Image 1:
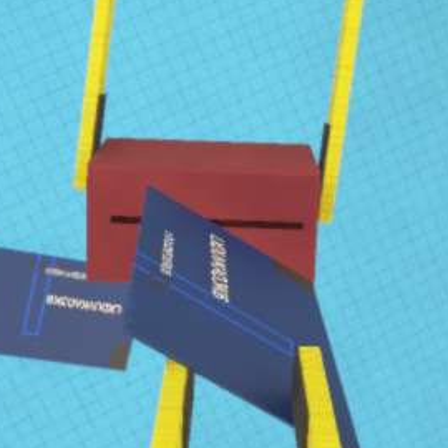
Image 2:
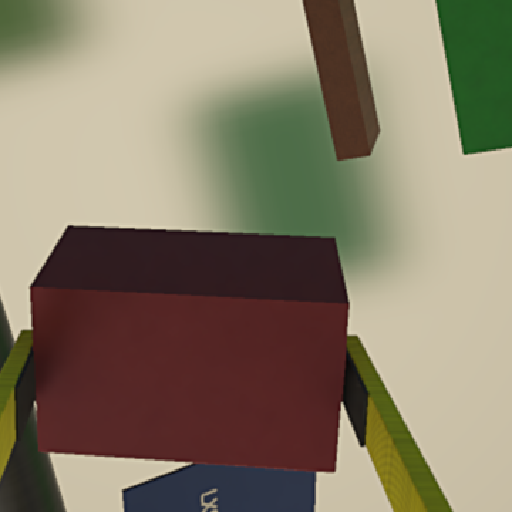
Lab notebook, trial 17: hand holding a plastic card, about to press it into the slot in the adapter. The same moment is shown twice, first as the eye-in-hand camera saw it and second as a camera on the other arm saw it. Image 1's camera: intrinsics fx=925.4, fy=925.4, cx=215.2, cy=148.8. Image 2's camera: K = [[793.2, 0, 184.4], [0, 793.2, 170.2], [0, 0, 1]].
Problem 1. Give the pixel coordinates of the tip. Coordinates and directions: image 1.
[230, 234]

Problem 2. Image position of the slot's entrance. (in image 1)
[207, 222]

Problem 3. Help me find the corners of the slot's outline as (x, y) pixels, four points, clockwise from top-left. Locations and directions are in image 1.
[111, 215], [303, 222], [303, 230], [111, 223]

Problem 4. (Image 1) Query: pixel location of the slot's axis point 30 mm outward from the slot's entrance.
[203, 255]

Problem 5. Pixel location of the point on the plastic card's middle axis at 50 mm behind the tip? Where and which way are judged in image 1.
[238, 314]

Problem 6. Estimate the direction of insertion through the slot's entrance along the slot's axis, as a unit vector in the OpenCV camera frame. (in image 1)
[0.02, -0.20, 0.98]

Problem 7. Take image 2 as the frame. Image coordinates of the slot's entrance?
[197, 423]

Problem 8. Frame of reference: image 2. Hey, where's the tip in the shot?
[224, 451]

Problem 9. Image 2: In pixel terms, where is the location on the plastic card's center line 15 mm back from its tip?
[226, 498]

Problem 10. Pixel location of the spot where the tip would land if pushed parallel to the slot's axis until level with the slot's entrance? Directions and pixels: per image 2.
[225, 423]

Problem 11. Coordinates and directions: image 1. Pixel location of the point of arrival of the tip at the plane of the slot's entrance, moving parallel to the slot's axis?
[231, 226]

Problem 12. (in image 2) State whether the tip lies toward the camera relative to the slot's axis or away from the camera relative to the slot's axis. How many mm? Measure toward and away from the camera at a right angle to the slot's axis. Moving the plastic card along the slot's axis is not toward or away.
Away, 0.5 mm

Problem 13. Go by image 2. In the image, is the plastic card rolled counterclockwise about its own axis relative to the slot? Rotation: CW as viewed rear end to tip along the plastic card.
No

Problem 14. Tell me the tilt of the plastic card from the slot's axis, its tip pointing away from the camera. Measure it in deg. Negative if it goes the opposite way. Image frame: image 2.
-4

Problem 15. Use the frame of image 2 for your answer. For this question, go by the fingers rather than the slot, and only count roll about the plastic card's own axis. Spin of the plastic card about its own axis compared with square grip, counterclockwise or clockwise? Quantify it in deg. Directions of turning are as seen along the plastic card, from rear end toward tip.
Clockwise, 31°

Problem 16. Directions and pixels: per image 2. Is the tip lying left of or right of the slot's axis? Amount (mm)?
Right, 6.9 mm

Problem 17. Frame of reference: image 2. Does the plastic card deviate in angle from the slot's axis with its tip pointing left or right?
Left

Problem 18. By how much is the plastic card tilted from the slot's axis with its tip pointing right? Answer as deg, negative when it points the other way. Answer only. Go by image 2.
-3

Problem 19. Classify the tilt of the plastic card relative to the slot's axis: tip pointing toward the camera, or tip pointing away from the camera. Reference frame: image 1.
Toward

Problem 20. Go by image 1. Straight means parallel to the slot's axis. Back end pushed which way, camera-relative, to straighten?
Toward the camera.

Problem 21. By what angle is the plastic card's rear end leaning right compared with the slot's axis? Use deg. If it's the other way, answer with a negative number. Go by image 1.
3

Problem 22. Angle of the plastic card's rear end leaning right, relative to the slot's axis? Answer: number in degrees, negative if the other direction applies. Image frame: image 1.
3
